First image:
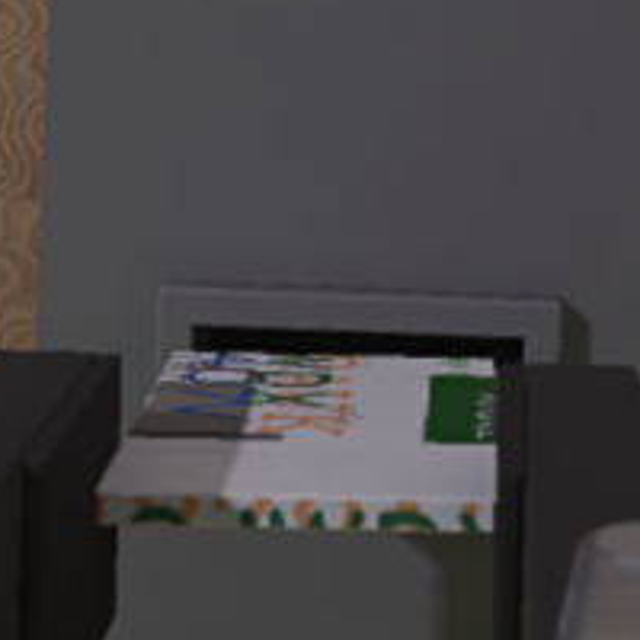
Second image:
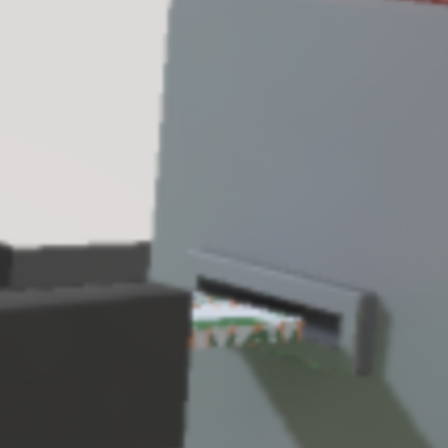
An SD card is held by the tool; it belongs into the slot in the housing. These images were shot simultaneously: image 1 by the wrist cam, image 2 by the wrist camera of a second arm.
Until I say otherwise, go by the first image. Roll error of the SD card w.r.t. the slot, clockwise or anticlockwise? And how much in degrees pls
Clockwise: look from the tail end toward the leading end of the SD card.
Anticlockwise, 1 deg

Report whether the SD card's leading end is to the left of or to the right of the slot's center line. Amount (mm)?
Left, 1.6 mm

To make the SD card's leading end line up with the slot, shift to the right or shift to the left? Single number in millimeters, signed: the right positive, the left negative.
1.6

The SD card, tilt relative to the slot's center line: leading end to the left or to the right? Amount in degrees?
0 deg

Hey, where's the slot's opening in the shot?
[358, 356]

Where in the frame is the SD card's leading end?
[333, 369]

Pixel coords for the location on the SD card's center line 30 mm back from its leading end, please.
[298, 501]

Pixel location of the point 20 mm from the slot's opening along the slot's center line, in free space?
[339, 434]

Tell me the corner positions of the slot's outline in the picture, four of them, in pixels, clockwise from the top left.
[193, 326], [525, 339], [523, 386], [191, 373]

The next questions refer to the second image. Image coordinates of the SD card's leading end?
[234, 311]

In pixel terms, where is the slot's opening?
[265, 311]

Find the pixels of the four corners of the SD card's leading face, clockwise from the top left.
[170, 286], [303, 320], [302, 338], [168, 303]

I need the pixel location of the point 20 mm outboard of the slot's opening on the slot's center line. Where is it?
[128, 322]

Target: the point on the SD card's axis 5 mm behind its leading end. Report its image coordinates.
[200, 314]

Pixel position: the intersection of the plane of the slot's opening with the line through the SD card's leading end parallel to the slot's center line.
[256, 309]

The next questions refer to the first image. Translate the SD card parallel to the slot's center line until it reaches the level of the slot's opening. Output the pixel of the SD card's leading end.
[336, 357]

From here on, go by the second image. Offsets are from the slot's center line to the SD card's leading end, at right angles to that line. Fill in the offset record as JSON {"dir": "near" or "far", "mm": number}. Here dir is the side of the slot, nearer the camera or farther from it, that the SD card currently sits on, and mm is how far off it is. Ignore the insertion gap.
{"dir": "far", "mm": 1.7}

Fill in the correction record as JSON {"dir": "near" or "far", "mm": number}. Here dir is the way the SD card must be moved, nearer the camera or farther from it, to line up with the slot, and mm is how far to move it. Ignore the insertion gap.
{"dir": "near", "mm": 1.7}
